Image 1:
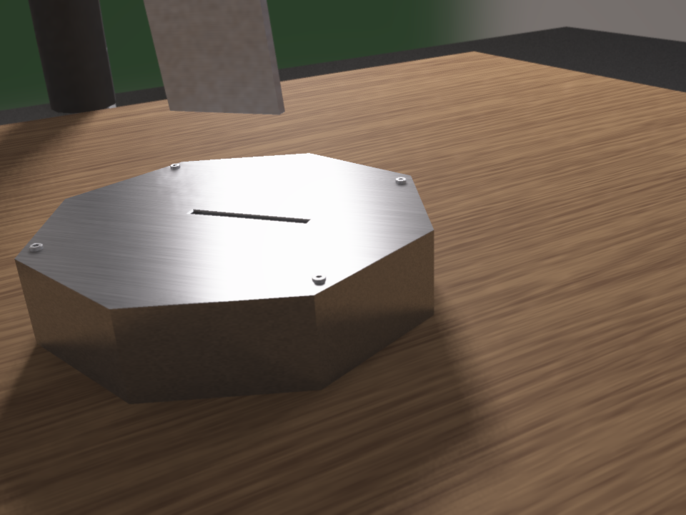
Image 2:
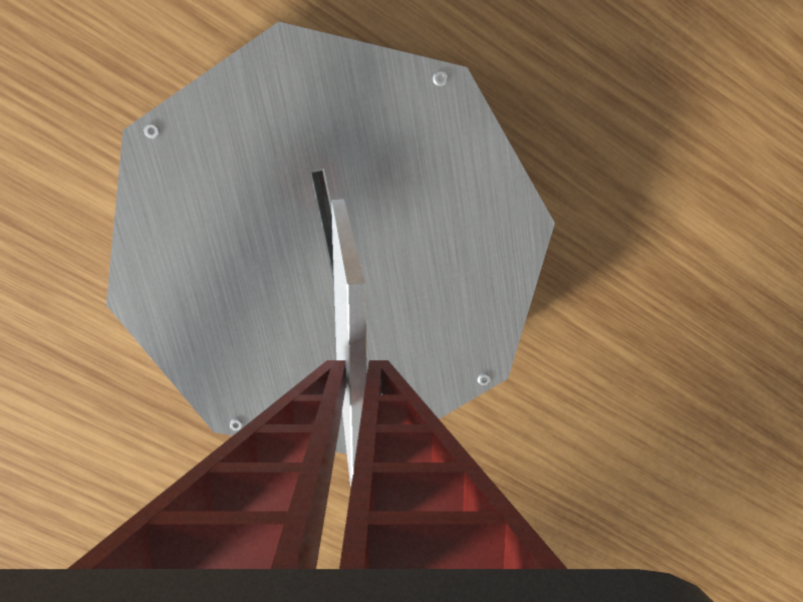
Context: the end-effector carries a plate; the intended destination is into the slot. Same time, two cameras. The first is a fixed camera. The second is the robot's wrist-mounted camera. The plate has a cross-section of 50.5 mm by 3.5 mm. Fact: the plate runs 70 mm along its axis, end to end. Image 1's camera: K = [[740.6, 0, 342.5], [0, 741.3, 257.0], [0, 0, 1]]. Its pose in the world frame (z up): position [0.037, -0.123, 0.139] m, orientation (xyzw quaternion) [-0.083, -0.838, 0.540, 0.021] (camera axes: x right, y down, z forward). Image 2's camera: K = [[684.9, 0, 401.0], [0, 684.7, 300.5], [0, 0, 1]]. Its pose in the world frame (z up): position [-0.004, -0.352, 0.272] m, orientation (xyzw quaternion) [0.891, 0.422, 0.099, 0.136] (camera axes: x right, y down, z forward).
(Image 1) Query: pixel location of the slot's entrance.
(247, 216)

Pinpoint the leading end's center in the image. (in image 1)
(225, 111)

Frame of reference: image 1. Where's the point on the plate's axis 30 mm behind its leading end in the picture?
(208, 27)

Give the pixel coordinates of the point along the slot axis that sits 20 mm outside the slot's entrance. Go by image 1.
(241, 167)

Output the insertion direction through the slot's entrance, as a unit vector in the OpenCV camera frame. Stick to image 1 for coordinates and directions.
[0.05, 0.91, 0.42]

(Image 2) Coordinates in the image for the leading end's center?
(340, 283)

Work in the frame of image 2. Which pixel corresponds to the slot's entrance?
(332, 242)

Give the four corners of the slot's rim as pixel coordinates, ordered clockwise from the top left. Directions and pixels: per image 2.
(311, 172), (322, 170), (351, 308), (340, 310)

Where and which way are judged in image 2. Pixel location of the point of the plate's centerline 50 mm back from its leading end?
(351, 357)

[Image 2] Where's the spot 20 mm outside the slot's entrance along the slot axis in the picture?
(329, 257)

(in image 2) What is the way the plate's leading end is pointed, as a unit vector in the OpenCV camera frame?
[-0.14, -0.36, 0.92]

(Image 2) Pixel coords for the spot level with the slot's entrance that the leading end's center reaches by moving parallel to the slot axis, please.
(342, 247)

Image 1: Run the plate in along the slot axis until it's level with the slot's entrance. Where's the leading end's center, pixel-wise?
(238, 219)

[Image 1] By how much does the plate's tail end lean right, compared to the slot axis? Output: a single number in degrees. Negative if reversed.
-5

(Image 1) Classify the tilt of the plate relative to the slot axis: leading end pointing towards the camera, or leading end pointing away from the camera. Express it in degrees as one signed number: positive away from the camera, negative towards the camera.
2

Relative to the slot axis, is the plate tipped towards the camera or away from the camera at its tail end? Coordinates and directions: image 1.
towards

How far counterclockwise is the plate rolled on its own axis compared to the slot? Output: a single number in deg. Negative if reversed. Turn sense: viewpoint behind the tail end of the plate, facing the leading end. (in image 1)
-10

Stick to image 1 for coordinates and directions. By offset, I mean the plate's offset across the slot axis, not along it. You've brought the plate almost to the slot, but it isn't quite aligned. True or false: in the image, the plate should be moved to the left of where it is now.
False

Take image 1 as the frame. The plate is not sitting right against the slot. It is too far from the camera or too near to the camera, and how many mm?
Too near to the camera, by 2 mm.

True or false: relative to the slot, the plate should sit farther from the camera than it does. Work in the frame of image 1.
True
